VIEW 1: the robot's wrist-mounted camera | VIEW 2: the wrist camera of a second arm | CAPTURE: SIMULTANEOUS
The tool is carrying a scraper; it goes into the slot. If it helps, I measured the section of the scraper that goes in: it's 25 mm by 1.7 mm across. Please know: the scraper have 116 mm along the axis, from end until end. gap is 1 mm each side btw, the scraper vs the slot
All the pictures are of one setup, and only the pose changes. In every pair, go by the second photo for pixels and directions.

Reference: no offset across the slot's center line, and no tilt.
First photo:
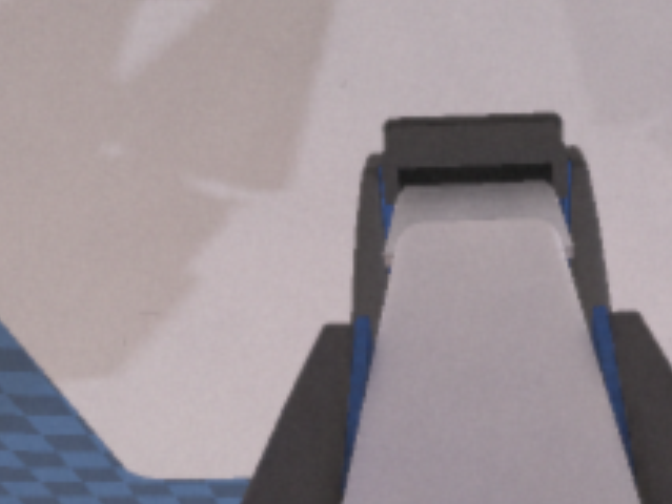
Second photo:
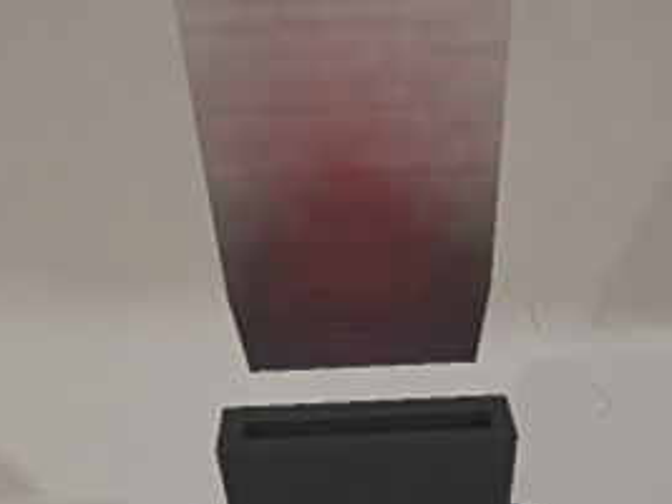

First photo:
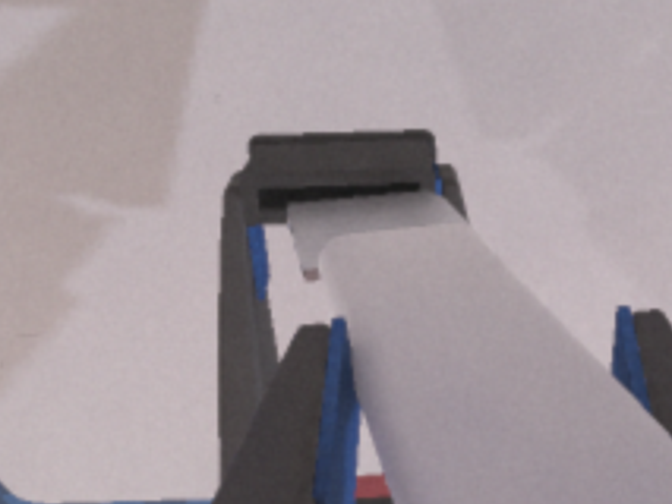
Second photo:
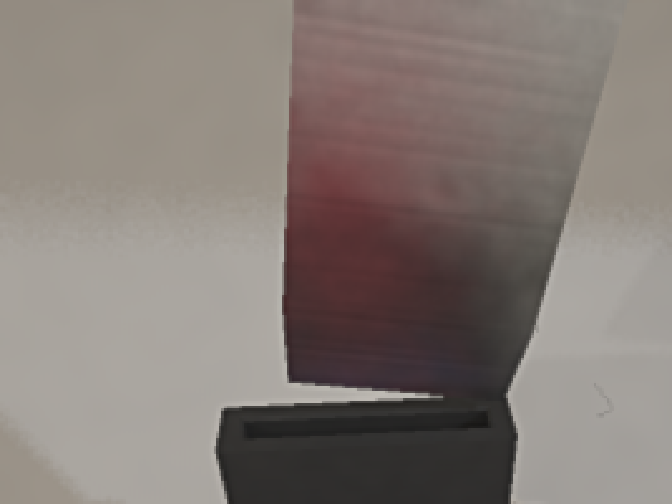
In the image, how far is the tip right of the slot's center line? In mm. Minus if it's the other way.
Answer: 3.5
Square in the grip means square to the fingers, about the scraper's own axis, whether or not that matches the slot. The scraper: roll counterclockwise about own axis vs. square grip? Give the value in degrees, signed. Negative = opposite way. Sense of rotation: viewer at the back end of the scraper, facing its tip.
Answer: 0
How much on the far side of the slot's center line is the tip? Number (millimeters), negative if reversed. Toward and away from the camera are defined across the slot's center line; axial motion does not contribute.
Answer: 0.4

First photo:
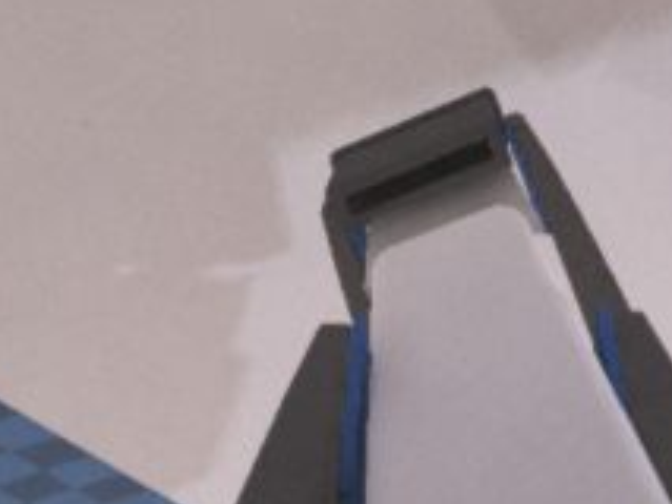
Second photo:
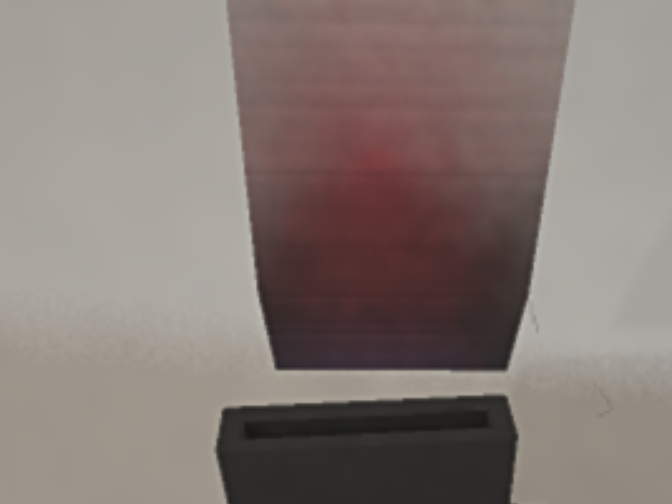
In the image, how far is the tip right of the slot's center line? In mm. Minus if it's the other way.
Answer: 2.9
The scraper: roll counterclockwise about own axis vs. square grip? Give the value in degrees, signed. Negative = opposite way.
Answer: 19
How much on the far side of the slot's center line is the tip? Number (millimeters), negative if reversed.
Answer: -2.0

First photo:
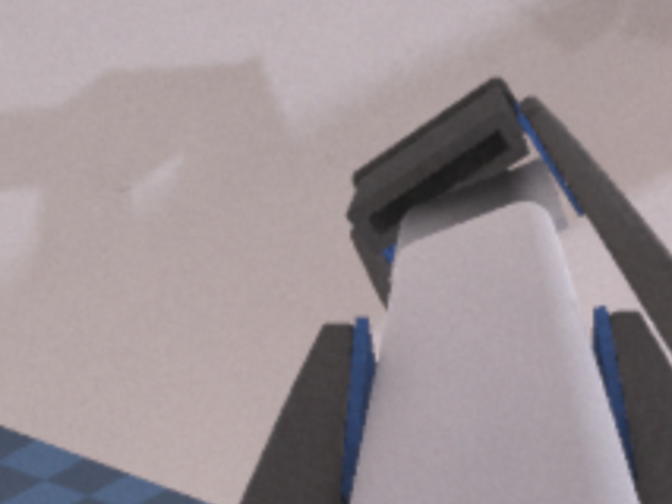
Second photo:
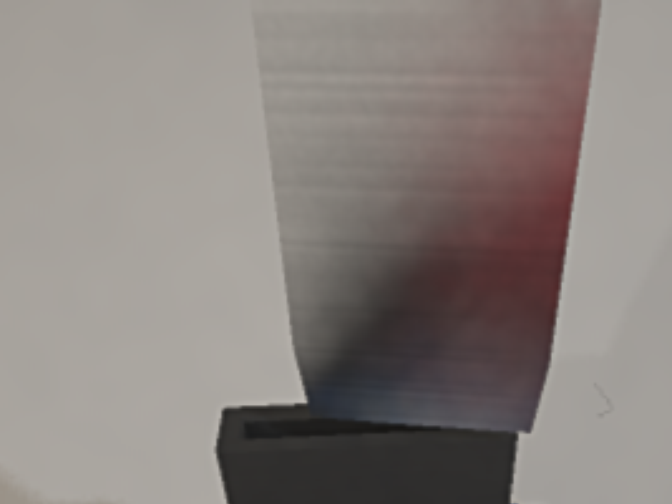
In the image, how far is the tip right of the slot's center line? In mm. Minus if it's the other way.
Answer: 5.7
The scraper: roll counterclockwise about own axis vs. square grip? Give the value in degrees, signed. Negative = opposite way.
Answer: 19
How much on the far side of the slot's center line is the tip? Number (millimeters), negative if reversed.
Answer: -3.1

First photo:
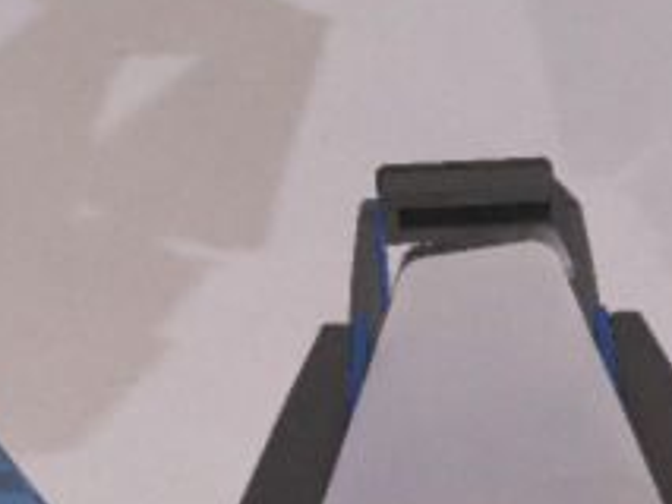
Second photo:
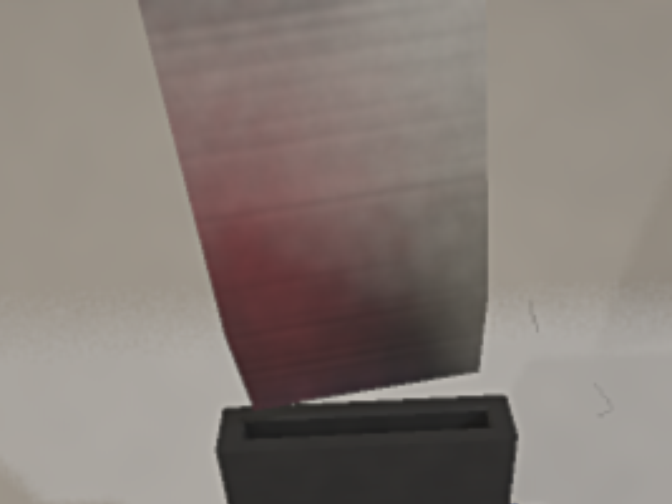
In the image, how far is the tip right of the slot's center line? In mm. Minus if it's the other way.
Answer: 0.2
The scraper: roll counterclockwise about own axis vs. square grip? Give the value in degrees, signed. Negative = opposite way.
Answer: 7
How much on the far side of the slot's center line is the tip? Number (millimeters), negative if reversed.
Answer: -2.8
